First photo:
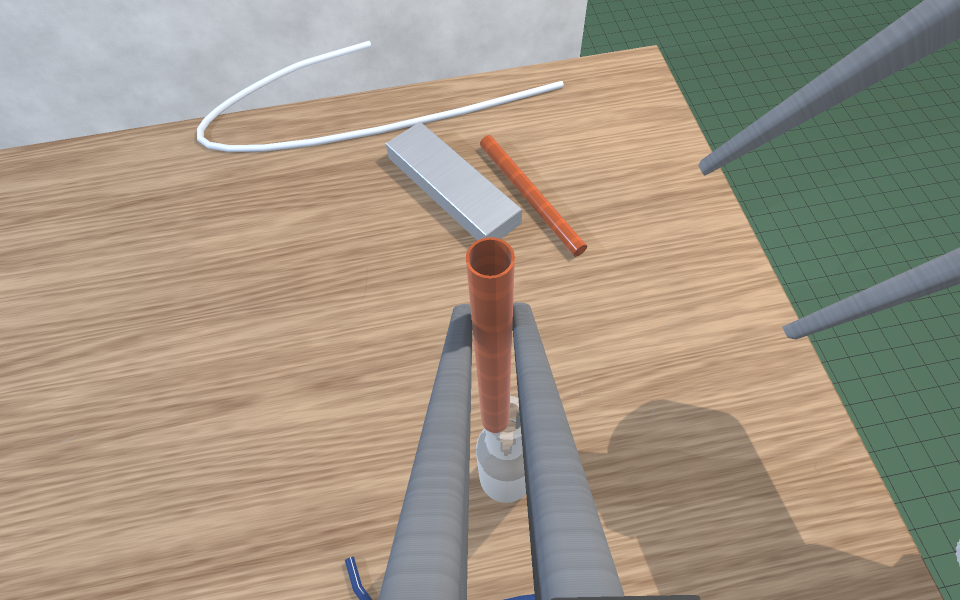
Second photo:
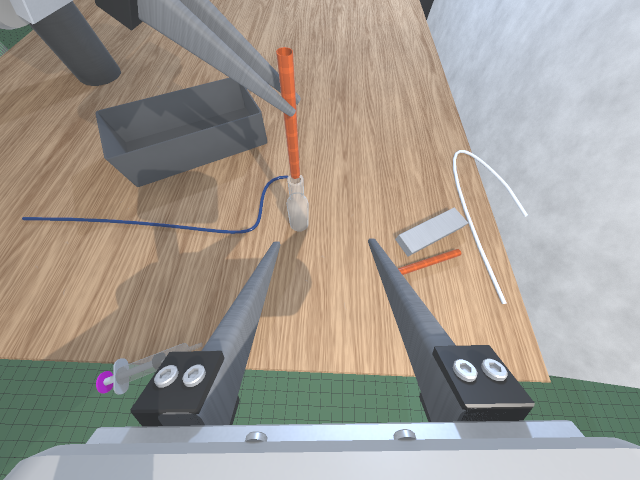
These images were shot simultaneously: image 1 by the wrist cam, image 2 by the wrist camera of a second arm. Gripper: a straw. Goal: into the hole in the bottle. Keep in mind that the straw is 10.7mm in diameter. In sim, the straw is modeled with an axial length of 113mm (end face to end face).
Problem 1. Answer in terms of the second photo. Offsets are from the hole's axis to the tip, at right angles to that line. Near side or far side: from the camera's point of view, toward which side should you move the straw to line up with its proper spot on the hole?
Near side
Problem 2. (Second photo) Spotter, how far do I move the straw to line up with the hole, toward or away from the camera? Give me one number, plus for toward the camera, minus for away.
+4.9 mm
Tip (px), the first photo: (495, 419)
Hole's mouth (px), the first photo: (507, 417)
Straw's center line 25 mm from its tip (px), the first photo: (494, 397)
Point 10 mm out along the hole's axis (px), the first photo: (507, 408)
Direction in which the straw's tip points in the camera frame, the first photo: [0.03, 0.48, 0.87]
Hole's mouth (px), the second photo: (295, 179)
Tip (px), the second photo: (295, 175)
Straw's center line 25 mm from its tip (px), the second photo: (293, 157)
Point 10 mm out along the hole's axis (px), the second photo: (294, 173)
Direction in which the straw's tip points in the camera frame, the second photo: [-0.04, 0.42, 0.91]
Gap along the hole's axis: 1.5 mm
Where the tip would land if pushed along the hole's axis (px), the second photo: (295, 176)
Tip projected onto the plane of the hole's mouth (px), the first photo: (495, 420)
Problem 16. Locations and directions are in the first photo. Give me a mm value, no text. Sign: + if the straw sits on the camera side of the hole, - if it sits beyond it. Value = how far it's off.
1.4
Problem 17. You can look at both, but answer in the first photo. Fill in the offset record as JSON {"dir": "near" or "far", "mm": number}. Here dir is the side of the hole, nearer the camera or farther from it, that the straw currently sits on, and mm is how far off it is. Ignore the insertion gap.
{"dir": "near", "mm": 1.4}
